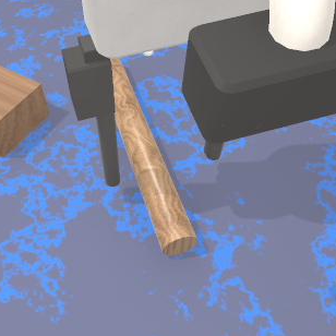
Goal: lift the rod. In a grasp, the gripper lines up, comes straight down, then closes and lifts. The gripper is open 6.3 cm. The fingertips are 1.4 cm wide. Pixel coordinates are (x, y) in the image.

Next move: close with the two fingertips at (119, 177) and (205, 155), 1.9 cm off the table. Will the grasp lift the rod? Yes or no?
No
